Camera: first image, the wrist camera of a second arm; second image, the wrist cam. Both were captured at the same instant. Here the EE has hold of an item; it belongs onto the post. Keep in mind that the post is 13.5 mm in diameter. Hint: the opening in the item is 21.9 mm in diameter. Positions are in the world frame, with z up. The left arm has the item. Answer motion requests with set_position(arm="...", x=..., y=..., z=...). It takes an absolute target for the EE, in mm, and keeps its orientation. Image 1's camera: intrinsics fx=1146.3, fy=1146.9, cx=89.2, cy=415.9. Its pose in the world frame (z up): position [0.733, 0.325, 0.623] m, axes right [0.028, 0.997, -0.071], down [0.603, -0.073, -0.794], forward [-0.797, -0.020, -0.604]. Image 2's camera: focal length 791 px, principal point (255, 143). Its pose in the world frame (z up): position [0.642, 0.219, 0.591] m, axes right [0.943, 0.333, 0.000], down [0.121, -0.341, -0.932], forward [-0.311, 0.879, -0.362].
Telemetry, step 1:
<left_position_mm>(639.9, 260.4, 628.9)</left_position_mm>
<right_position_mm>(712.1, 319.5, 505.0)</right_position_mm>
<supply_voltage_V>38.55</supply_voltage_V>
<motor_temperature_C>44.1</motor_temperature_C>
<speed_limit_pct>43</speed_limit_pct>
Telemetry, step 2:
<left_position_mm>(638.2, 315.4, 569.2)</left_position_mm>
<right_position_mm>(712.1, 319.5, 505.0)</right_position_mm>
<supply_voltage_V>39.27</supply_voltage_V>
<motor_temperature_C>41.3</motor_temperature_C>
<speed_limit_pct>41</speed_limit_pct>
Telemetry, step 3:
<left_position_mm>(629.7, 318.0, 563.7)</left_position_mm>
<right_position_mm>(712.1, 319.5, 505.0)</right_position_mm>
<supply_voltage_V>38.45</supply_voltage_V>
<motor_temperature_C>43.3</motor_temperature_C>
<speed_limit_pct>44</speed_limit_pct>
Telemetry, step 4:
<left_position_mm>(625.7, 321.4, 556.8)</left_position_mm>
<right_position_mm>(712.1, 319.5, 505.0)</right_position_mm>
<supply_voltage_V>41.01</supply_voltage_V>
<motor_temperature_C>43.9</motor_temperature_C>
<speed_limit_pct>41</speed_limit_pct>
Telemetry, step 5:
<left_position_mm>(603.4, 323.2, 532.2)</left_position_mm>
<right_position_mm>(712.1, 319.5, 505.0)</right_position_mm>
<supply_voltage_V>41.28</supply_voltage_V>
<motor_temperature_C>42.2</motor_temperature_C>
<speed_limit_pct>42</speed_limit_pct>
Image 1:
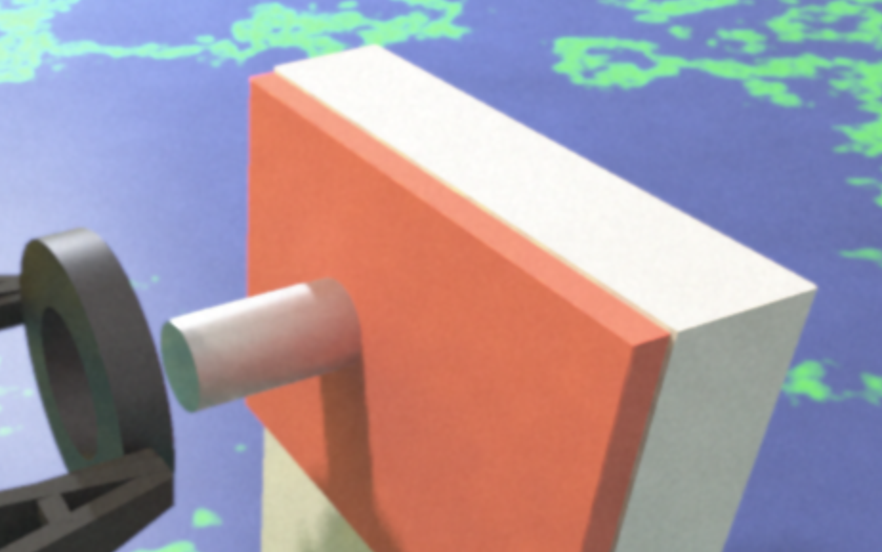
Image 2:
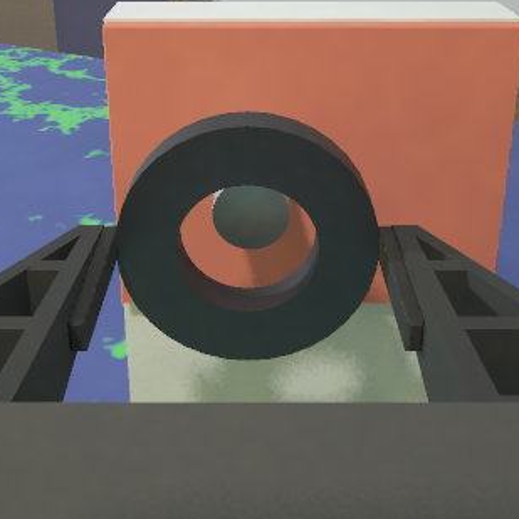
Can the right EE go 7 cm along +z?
set_position(arm="right", x=712.1, y=319.5, z=575.0)
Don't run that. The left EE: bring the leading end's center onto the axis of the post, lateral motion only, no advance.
set_position(arm="left", x=603.8, y=323.3, z=530.1)
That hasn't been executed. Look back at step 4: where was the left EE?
(625.7, 321.4, 556.8)
